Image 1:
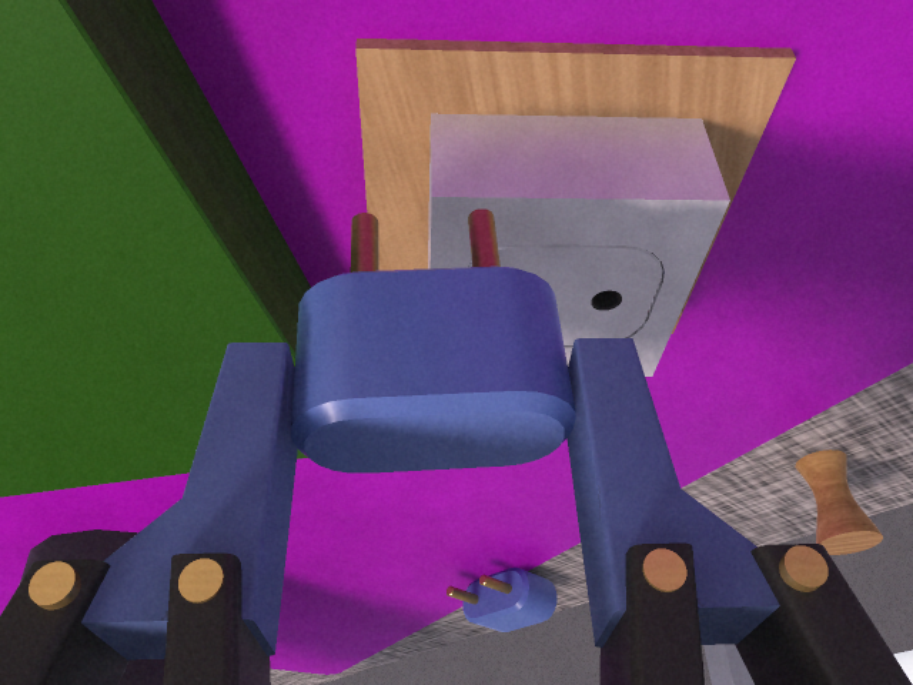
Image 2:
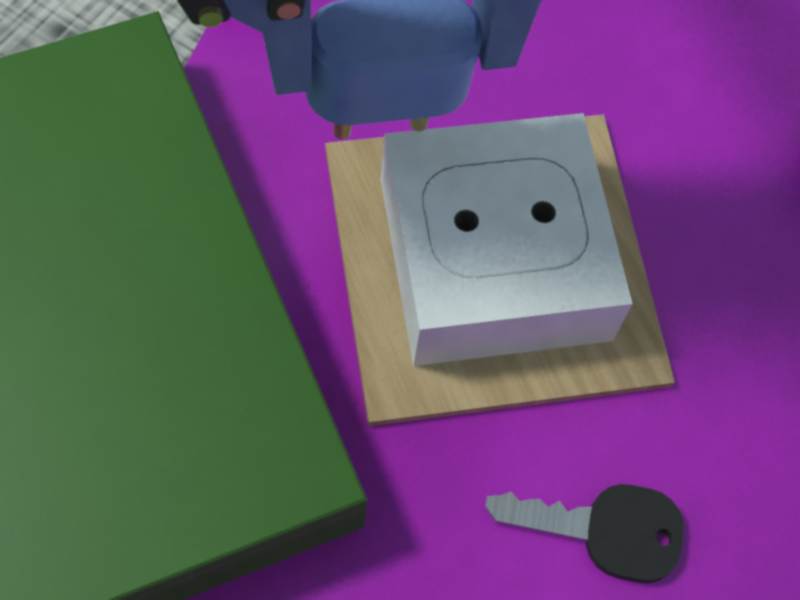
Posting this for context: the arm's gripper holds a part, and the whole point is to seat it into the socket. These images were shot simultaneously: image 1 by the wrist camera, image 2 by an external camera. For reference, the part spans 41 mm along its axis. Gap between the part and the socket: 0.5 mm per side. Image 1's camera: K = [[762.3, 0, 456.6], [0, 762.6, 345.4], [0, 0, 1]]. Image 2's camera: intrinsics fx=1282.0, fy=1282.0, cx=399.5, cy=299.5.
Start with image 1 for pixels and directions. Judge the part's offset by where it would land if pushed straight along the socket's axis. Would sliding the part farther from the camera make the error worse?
No

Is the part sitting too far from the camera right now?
No

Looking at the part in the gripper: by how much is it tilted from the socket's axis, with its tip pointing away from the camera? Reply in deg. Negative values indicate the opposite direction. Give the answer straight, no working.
-2

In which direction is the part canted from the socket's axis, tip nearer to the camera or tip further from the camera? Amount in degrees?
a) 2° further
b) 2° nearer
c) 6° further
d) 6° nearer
b

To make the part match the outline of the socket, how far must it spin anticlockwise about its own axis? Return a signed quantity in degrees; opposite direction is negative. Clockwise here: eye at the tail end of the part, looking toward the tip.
-1

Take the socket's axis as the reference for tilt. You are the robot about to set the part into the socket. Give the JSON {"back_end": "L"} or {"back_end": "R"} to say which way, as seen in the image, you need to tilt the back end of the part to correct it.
{"back_end": "L"}

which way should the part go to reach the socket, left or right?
right

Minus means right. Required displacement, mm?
-22.9 mm

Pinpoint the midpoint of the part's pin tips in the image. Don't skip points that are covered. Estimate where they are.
[423, 218]

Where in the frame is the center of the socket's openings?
[558, 300]

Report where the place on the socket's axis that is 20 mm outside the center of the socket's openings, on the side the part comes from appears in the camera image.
[570, 385]

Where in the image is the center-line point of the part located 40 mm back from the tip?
[435, 434]

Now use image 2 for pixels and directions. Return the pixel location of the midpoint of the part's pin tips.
[380, 128]

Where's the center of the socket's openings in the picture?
[505, 216]

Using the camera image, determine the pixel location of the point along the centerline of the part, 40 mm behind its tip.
[396, 31]

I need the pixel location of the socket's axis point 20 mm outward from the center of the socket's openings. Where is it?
[517, 173]

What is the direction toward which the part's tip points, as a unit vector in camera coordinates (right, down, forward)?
[-0.10, 0.40, 0.91]

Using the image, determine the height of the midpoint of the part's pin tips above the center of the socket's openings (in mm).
4.0 mm

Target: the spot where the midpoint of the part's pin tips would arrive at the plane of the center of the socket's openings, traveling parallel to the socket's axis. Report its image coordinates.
[379, 137]

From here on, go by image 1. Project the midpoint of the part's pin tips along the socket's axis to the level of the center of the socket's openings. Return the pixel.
[422, 201]

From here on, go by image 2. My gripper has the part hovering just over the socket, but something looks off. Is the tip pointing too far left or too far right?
Too far left.

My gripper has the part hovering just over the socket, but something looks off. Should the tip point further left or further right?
Further right.
